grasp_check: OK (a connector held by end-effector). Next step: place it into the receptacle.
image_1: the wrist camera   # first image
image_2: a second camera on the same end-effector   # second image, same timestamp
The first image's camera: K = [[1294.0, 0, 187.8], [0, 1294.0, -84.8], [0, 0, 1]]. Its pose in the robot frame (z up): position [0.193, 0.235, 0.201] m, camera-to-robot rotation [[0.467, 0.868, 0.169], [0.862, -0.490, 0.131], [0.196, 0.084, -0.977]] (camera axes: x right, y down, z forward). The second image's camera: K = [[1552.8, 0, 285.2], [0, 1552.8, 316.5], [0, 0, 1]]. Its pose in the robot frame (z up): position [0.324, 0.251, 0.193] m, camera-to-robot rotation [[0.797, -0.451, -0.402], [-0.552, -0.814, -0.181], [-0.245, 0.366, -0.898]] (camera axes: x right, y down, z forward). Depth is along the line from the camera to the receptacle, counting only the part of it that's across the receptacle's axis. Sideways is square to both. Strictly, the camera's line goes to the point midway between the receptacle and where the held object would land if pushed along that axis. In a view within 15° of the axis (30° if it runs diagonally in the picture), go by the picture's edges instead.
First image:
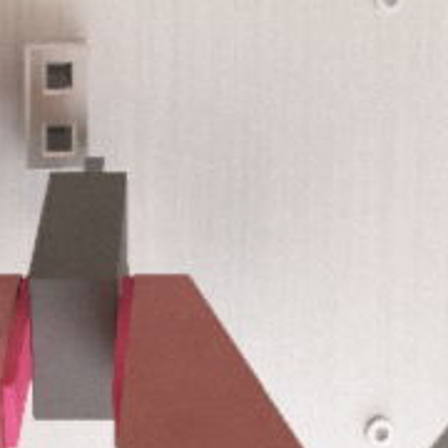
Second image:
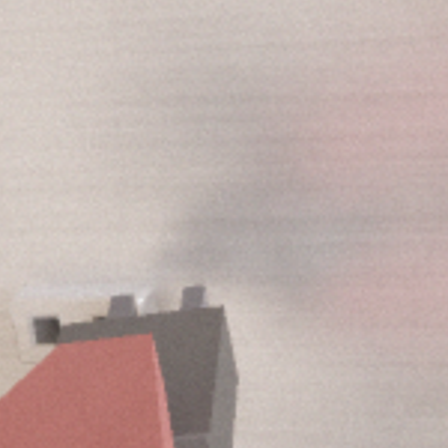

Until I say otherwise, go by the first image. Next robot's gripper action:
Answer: Tilt the connector's back end 15° right and 7° toward the camera, pivoting on its tip. Shift the connector 11.7 mm toward the camera. Then push it straight in.

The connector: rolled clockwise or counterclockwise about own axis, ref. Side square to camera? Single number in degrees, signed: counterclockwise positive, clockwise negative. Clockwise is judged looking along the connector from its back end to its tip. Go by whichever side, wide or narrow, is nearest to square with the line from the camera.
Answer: 8

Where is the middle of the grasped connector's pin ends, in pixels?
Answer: [96, 194]

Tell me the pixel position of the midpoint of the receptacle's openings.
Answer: [59, 108]

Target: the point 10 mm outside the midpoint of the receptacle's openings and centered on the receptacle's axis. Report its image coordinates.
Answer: [67, 127]

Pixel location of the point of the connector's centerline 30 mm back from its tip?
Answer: [76, 336]

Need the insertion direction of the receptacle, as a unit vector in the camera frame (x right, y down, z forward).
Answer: [-0.20, -0.08, 0.98]

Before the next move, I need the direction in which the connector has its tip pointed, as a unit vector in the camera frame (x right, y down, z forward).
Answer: [0.00, -0.28, 0.96]

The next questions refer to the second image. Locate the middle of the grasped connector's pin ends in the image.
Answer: [160, 299]

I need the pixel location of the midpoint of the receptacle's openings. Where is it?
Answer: [78, 332]

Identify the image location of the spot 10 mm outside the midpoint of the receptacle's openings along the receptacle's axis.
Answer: [44, 367]

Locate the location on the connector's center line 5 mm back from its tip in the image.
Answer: [155, 323]

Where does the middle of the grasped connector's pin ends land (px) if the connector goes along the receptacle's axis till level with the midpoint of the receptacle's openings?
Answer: [164, 295]

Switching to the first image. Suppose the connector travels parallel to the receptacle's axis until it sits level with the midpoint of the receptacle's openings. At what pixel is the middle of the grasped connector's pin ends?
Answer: [94, 191]
